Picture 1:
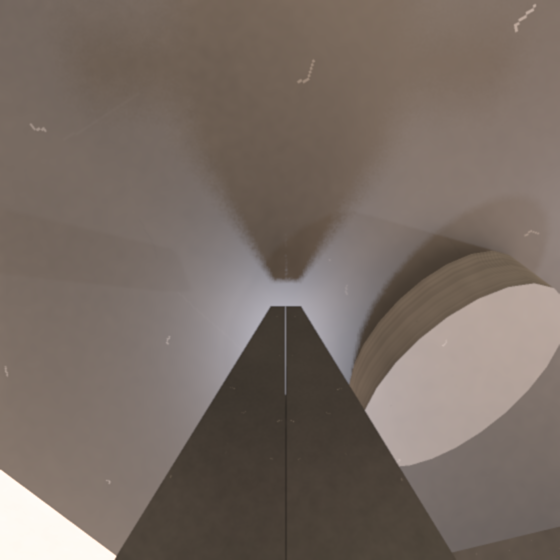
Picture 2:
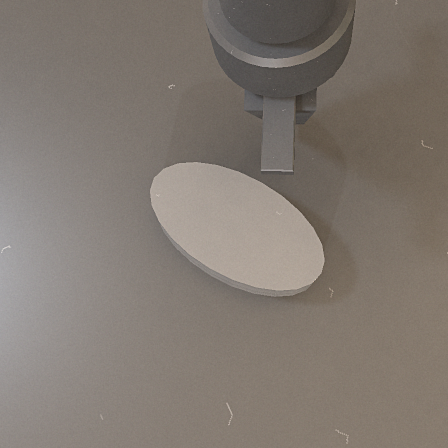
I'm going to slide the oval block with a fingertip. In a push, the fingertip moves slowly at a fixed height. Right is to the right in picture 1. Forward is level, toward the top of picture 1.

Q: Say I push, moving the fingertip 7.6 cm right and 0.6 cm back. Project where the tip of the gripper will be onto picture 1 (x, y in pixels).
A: [484, 337]

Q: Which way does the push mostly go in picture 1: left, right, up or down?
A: right

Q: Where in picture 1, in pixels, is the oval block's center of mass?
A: [439, 365]

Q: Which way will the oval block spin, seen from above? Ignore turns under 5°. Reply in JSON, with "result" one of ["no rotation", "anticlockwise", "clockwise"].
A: {"result": "clockwise"}

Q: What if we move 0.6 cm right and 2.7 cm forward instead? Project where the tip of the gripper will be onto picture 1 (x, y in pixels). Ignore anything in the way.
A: [302, 256]

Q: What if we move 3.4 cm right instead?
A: [377, 323]
